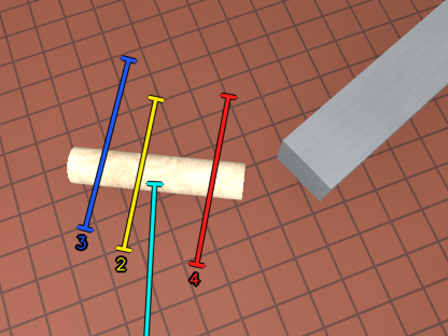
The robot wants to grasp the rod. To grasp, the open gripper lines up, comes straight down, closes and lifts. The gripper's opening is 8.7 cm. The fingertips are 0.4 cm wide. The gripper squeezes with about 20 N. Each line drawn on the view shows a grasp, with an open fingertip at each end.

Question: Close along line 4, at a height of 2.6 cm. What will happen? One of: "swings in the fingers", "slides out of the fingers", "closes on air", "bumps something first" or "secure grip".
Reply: closes on air
